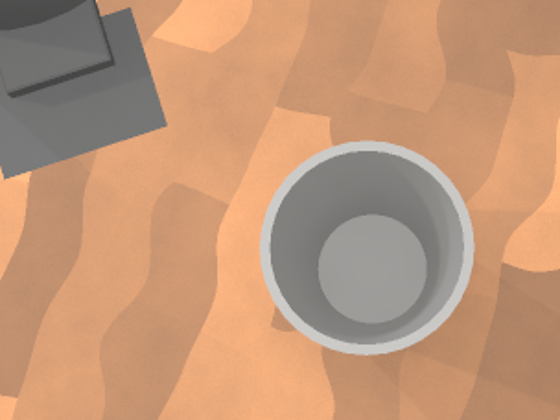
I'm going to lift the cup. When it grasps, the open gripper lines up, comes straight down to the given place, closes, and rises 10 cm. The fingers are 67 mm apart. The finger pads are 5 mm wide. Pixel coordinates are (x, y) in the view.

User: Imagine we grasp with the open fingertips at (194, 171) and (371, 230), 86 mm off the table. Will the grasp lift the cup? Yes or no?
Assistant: Yes
